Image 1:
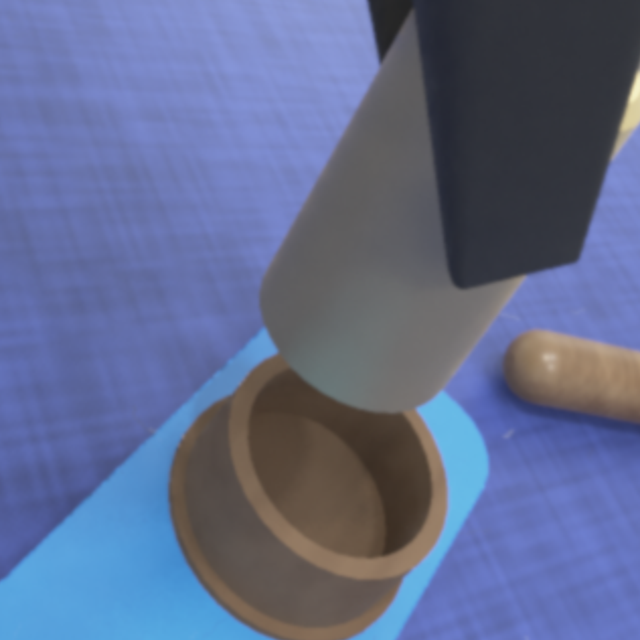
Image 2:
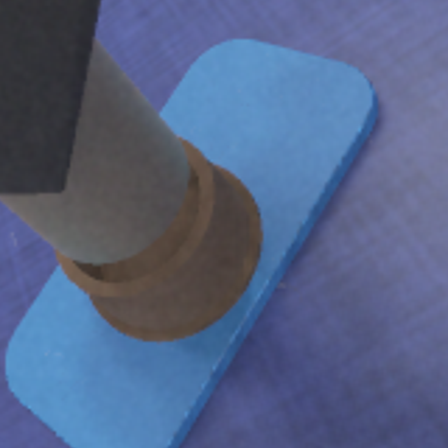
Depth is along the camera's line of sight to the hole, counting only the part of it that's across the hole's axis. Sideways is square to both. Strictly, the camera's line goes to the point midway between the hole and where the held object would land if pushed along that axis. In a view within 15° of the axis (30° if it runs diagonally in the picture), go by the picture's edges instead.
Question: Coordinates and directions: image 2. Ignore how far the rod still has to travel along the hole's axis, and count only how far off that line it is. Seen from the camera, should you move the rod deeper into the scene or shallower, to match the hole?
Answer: Deeper
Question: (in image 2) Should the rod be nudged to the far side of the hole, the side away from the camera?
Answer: Yes
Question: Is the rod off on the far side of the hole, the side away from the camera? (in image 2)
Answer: No
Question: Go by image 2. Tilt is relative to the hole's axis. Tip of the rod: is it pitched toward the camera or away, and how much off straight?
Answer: Away, 6°
